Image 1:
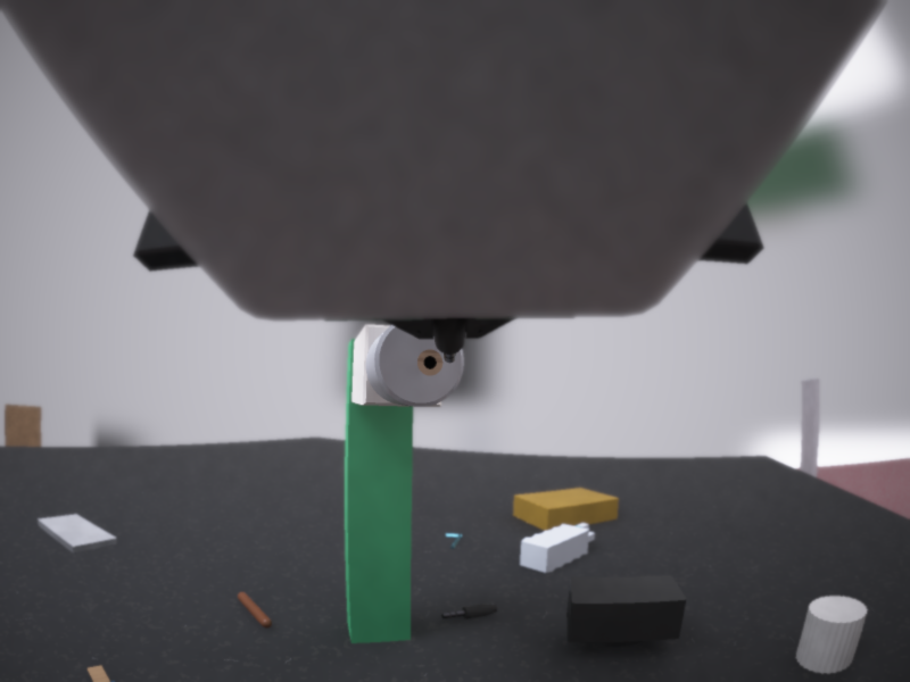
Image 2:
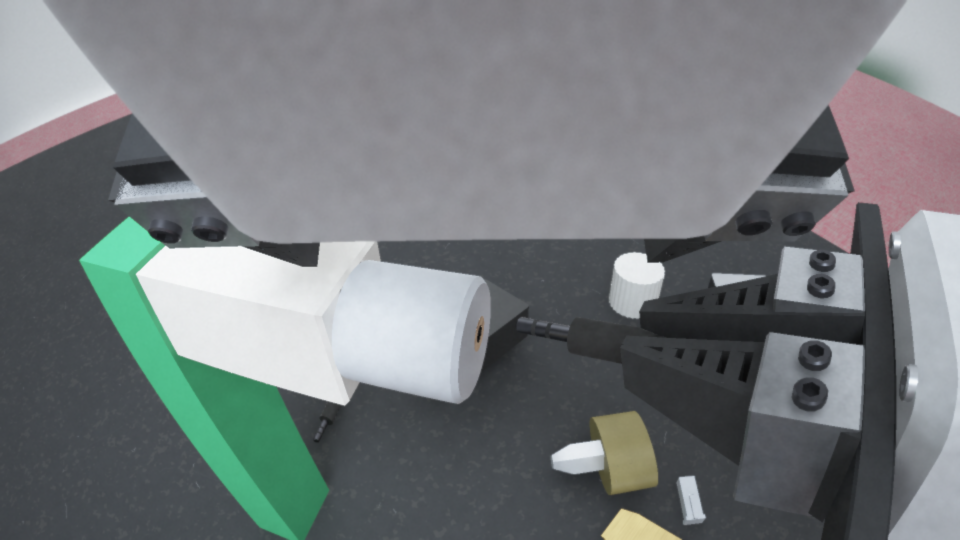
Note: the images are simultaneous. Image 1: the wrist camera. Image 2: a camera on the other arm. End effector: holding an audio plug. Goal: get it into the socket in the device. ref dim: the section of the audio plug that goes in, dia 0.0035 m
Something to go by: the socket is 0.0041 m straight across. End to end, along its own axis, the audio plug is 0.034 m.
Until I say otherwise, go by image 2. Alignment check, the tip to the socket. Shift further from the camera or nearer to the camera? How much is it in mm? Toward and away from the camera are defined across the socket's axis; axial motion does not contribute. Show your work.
Image 2: tip at (518, 324), socket at (479, 333)
Image 1: tip at (449, 357), socket at (430, 362)
Let g be the gap along the axis, d the offset away from image 2's camera, and s the offset downward in image 2
s ≈ -3.5 mm
In image 2 it looks 8.2 mm out along the axis: 0.98 g + 0.21 d = 8.2
In image 1 it looks 0.2 mm across the axis (down is positive): 0.89 d + 0.45 s = 0.2
Solving: g = 7.9 mm, d = 2.0 mm
Answer: nearer, 2.0 mm
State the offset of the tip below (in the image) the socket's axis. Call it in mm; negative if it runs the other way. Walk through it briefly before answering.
Tip at (518, 324), socket at (479, 333)
Gap along the axis ≈ 8.0 mm
Pushed straight in, it lands at (483, 318)
Its miss has a component of 15.6 px toward the top of the picture
Scale that way ≈ 4.48 px/mm
Offset = 15.6 / 4.48 = 3.5 mm
Answer: -3.5
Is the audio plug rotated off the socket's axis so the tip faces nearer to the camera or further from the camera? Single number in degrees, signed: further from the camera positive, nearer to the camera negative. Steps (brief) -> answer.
If it were straight, the audio plug would be seen about 82° from end-on
It's seen about 60° from end-on
Its back end leans 82 - 60 = 22° nearer to the camera, so its tip points further from the camera
Answer: 22
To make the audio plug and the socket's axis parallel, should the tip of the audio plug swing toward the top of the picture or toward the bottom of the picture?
down
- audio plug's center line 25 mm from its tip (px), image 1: (449, 323)
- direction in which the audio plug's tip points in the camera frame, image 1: [0.01, 0.35, 0.93]
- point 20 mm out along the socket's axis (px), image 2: (569, 348)
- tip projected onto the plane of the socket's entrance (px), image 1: (442, 359)
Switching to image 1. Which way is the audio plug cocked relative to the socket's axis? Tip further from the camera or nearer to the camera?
further
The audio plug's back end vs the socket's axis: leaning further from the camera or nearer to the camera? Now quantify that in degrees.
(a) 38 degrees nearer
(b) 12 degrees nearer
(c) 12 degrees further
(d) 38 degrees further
b
